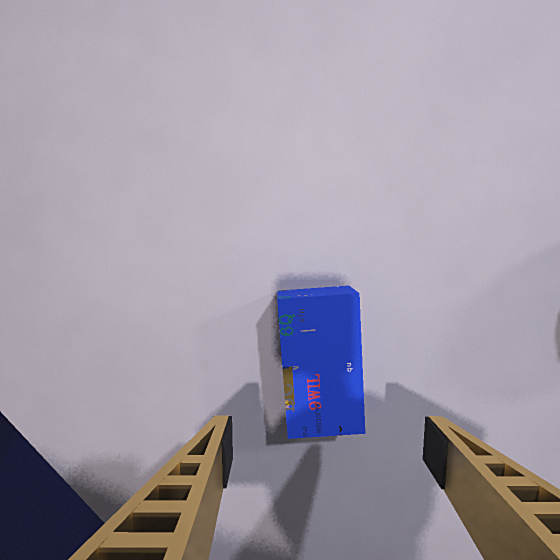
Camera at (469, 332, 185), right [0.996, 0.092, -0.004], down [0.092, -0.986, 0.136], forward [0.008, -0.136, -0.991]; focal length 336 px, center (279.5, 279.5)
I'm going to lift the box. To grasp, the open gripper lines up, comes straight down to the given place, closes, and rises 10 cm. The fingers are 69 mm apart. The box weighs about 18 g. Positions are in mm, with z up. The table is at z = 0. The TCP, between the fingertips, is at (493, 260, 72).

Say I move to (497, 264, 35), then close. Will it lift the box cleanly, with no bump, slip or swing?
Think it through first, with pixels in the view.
Open fingertips: (254, 384) and (401, 385)
Their height above the table: 35 mm
Way in: clear.
Between the pads: nothing. They close 11 mm short of it.
Answer: No
